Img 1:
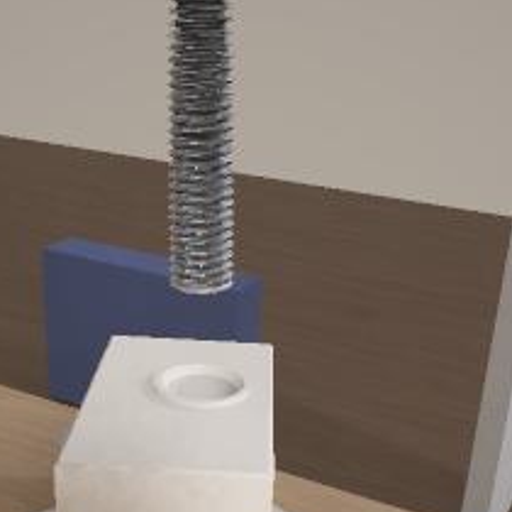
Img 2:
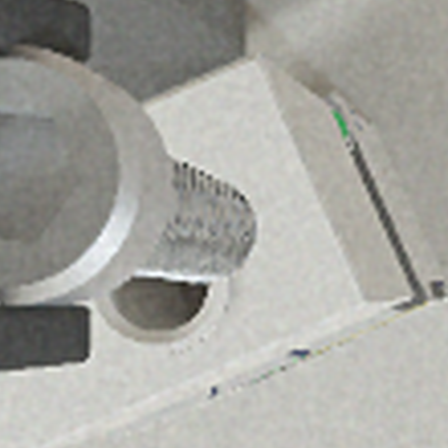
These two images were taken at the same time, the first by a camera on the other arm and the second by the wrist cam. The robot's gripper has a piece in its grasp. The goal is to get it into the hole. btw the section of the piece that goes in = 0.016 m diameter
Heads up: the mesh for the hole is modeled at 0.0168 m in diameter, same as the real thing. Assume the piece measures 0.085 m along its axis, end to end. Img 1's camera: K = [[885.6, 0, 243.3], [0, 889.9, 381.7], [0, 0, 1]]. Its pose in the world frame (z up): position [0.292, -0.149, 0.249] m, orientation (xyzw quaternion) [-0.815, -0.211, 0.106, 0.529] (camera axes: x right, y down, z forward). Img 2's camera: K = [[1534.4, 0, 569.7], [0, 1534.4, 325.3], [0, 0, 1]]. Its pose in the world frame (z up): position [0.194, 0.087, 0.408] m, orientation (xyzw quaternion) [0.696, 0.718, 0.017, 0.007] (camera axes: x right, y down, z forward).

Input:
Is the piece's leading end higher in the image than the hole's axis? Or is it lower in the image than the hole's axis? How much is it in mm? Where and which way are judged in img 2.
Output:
higher, 7.6 mm
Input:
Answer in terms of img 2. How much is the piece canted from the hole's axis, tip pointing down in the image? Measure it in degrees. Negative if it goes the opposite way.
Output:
2
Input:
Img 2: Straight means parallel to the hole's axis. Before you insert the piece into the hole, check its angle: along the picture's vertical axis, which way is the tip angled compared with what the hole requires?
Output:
Down
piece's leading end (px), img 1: (201, 284)
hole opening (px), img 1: (202, 381)
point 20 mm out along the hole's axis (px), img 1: (204, 303)
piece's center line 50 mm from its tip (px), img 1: (201, 72)
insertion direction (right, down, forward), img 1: [-0.05, 0.91, 0.42]
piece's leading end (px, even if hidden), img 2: (206, 231)
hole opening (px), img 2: (155, 281)
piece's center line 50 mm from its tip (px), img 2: (110, 203)
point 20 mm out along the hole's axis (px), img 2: (120, 281)
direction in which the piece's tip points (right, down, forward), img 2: [-0.01, 0.00, 1.00]
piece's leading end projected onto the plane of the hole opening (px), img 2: (233, 234)
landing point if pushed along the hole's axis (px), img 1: (199, 357)
